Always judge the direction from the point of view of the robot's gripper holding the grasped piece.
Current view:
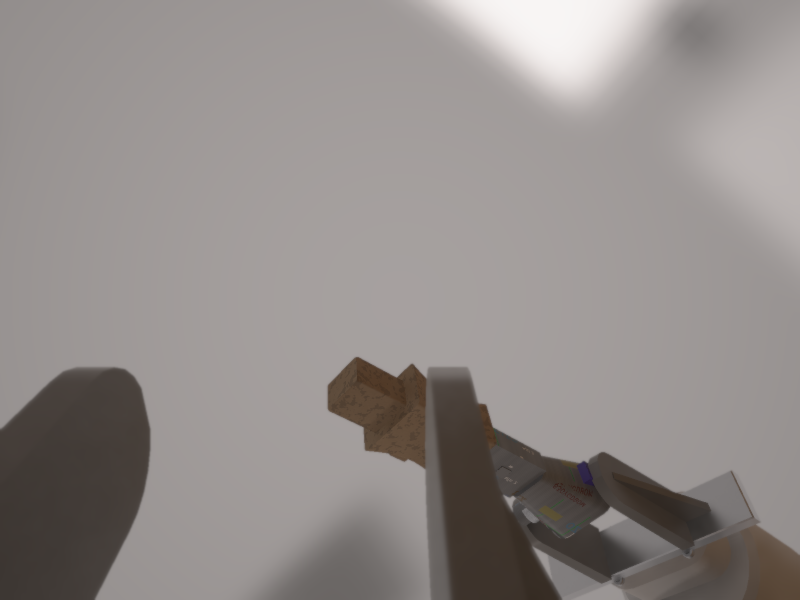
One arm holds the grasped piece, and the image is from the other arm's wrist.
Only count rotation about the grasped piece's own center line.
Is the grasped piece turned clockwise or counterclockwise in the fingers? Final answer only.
Clockwise
